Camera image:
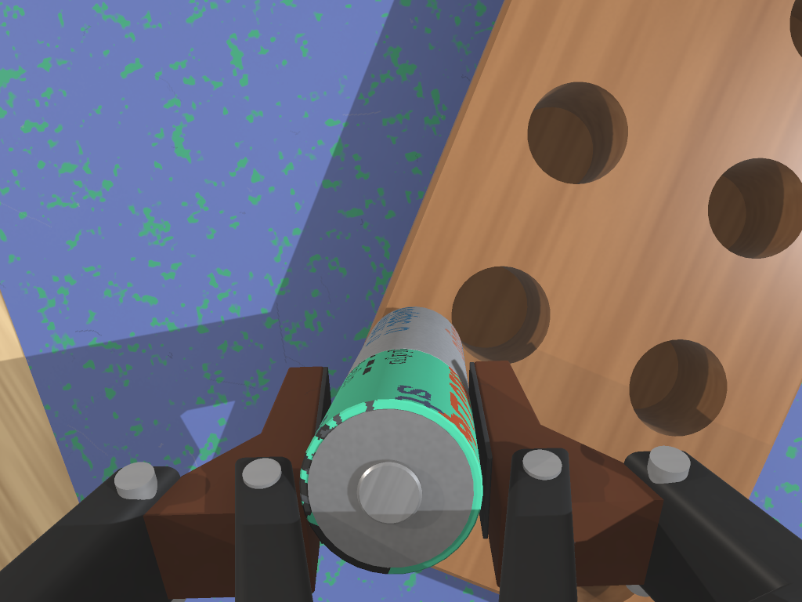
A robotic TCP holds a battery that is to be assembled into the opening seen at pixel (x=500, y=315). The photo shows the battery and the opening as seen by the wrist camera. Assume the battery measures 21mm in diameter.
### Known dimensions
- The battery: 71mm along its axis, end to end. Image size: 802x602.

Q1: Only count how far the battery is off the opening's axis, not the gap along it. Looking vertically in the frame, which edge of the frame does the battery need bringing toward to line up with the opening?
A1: The top edge
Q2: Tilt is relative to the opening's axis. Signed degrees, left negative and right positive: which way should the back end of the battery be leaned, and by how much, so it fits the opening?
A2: +4°
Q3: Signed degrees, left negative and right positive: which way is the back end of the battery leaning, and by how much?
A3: -4°
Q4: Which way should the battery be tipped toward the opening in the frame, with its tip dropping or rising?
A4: dropping
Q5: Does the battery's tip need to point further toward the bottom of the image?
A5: Yes
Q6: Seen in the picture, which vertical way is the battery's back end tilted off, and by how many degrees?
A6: Down, 4°
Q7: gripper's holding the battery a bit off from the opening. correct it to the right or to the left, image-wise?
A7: to the right
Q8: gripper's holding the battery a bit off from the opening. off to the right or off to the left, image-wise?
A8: to the left
